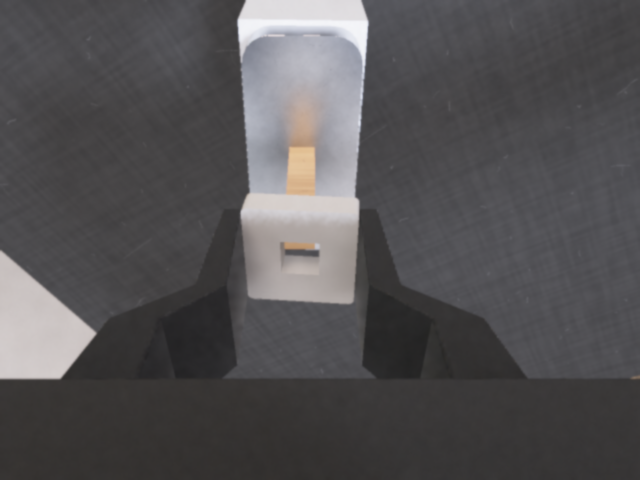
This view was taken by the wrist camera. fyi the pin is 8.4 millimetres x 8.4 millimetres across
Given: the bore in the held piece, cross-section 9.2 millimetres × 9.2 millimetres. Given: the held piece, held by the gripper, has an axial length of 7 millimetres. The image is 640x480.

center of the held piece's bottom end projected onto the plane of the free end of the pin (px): (303, 217)
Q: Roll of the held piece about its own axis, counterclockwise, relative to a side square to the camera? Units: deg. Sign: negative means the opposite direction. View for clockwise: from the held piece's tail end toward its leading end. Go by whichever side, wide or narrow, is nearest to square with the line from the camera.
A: 8
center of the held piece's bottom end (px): (302, 241)
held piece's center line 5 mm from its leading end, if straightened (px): (302, 253)
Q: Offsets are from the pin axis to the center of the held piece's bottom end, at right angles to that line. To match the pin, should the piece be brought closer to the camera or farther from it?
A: Farther
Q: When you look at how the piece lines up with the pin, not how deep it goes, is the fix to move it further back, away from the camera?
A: Yes
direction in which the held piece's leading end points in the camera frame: [0.08, -0.56, 0.82]
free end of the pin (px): (299, 236)
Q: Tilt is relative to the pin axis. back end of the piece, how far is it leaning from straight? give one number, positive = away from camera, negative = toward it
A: -2°
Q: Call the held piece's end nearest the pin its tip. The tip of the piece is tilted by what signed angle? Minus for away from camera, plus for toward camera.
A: -2°
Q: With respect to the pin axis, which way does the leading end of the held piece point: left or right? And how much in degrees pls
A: right, 5°
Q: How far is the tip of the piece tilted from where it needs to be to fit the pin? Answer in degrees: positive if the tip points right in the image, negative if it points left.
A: +5°
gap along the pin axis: 10.4 mm
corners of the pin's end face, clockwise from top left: (283, 223), (315, 224), (314, 249), (284, 248)
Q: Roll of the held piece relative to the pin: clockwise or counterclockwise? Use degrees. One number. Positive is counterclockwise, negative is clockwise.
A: 1
